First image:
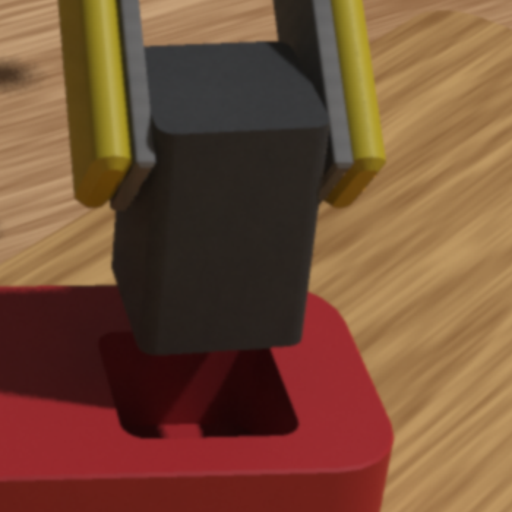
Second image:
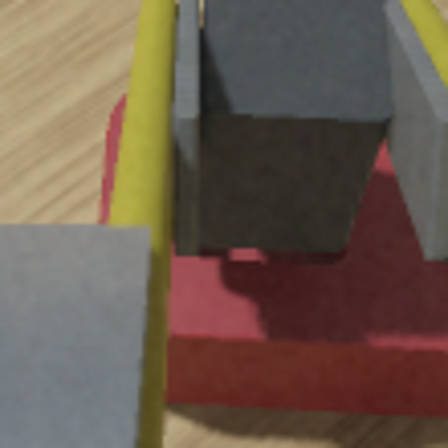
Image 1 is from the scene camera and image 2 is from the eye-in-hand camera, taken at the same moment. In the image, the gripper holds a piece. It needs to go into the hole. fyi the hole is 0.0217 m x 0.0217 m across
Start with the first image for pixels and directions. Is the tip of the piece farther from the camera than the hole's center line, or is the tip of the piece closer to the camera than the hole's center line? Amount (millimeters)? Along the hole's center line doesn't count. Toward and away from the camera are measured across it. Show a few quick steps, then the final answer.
The first image: leading end at [204, 301], hole at [196, 382]
The second image: leading end at [265, 179], hole at [266, 188]
Let g be the gap along the axis, d the offset away from the first image's camera, and s the offset to the right in the first image
s ≈ -0.3 mm
In the first image it looks 9.8 mm out along the axis: 0.81 g + 0.58 d = 9.8
In the second image it looks 1.1 mm out along the axis: 0.48 g - 0.87 d + 0.12 s = 1.1
Solving: g = 9.3 mm, d = 3.8 mm
=> 3.8 mm farther
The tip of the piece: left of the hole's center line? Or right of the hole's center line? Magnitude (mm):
0.3 mm left
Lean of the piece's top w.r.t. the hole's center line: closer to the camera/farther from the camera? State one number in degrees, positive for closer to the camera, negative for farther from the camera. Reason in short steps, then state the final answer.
If it were straight, the piece would be seen about 57° from end-on
It's seen about 55° from end-on
Its top leans 57 - 55 = 2° closer to the camera, so its leading end points farther from the camera
=> 2
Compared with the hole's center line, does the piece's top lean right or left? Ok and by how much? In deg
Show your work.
Leading end at [204, 301]
30 mm back along its center line: [226, 87]
If it were straight, that would be at [233, 84]
The difference has a component of 7.3 px left
At about 8.77 px/mm, that's 7.3 / 8.77 = 0.8 mm
Its top leans asin(0.8 / 30) = 2° that way, so its leading end points right
=> 2° left
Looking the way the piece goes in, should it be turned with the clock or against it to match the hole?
With it
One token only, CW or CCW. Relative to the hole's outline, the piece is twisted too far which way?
CCW
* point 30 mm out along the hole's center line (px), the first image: [225, 170]
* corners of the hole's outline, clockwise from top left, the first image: [94, 331], [262, 329], [304, 435], [123, 439]
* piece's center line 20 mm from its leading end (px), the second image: [285, 92]
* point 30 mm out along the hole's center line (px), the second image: [286, 64]
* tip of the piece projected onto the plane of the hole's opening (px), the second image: [260, 213]
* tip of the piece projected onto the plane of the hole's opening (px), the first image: [196, 363]
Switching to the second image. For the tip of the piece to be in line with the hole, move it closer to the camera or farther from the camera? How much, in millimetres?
3.8 mm farther
